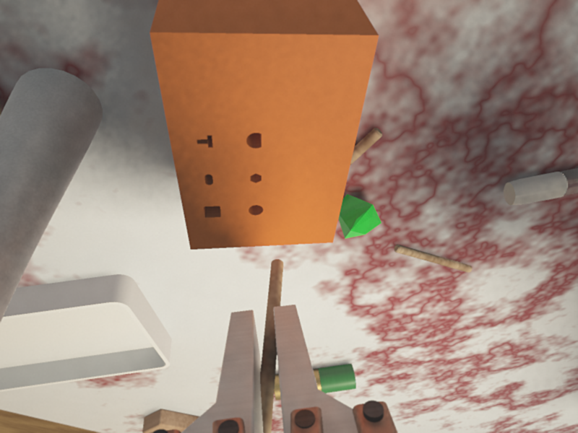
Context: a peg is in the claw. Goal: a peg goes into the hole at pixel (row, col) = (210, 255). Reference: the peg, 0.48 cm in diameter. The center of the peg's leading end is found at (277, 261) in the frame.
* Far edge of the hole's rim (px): (256, 215)
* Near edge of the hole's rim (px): (255, 205)
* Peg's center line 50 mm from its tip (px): (265, 395)
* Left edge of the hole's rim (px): (248, 210)
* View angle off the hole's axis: 46°
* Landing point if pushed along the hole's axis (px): (276, 251)
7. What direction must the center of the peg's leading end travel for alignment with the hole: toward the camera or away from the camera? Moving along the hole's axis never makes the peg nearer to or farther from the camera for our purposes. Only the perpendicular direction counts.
Toward
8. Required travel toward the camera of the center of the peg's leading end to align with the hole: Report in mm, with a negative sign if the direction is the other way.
24.8
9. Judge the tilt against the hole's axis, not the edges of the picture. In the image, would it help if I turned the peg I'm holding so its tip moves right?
No
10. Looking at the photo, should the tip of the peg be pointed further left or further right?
It should be pointed further left.
